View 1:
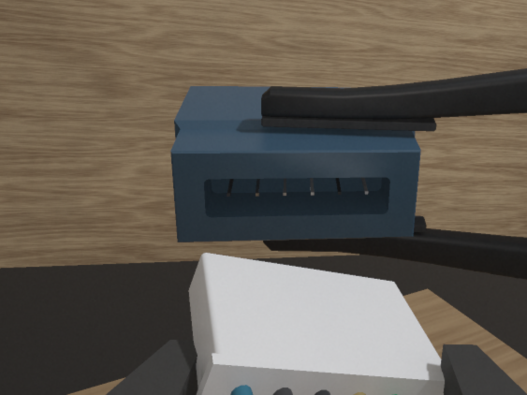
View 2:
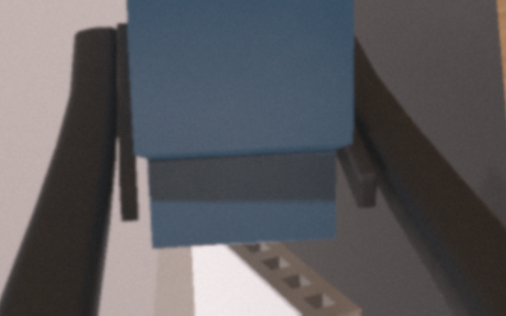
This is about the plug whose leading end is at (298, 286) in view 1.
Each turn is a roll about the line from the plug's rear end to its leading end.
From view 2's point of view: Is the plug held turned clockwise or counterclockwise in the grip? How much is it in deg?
19° counterclockwise
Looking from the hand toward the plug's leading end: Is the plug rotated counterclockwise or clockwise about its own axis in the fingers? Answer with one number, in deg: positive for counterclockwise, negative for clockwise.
-19
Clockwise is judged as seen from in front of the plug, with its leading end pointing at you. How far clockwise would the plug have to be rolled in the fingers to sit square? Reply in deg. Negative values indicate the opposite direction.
19
